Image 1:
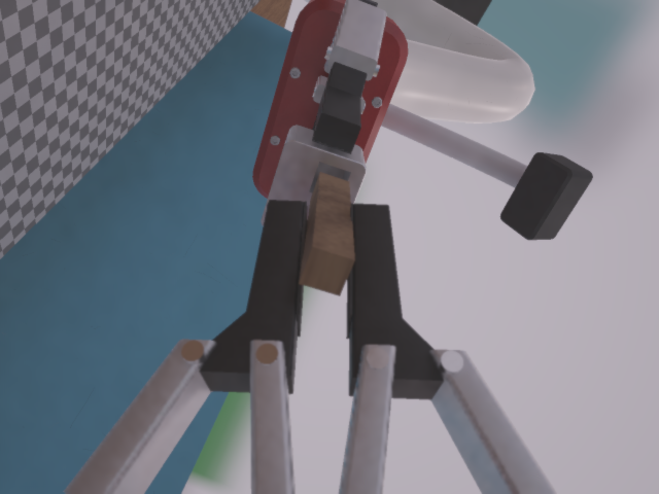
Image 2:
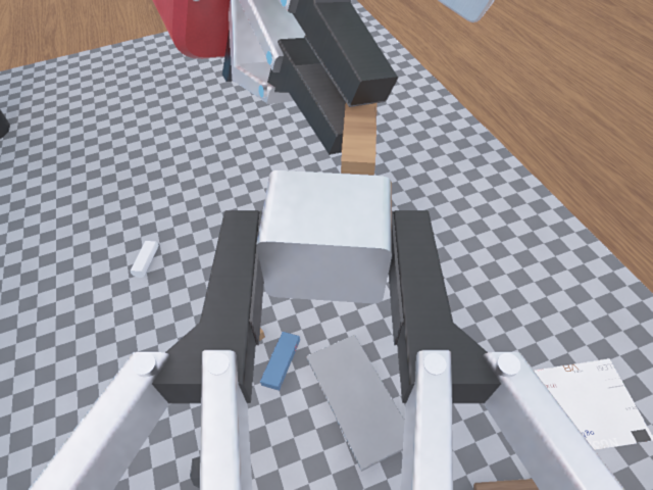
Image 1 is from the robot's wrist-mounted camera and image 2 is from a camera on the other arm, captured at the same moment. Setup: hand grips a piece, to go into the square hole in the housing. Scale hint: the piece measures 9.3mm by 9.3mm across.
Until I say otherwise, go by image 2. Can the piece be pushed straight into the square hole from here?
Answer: Yes. It's lined up and straight, so slide it straight in.
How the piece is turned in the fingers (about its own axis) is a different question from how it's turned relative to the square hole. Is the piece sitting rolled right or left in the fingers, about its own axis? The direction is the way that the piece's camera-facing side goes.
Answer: Left
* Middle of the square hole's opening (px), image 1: [329, 182]
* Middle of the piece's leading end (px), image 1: [329, 190]
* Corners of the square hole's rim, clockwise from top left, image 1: [319, 161], [351, 172], [340, 202], [308, 191]
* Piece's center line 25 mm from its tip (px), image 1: [328, 222]
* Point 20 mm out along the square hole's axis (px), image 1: [329, 204]
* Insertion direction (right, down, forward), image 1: [0.00, -0.43, 0.90]
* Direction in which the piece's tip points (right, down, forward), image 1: [0.01, -0.43, 0.90]
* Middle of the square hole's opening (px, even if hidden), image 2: [355, 198]
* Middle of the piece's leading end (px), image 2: [357, 173]
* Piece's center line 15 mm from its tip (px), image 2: [359, 136]
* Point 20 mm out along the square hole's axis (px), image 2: [357, 145]
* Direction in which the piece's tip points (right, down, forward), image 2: [-0.07, 0.82, -0.56]
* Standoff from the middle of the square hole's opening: 9 mm
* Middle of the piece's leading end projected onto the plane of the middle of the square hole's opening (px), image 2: [356, 199]
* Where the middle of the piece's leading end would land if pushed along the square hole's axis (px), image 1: [329, 181]
